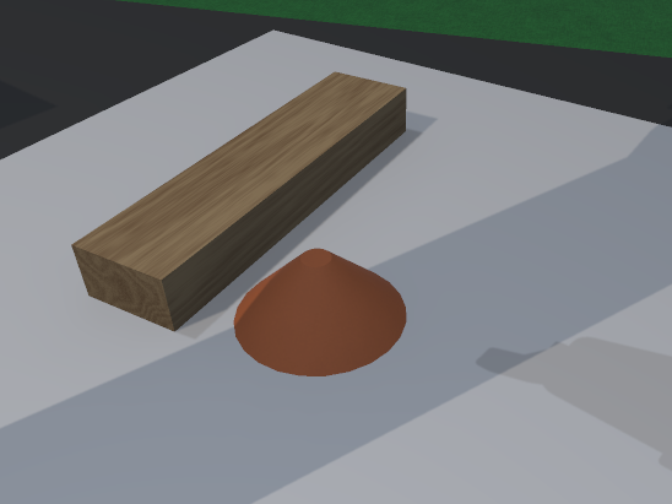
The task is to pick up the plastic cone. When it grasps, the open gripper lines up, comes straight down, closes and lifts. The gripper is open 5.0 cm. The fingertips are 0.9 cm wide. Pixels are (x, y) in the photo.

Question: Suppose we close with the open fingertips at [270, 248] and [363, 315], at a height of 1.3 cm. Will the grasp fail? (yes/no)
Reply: yes
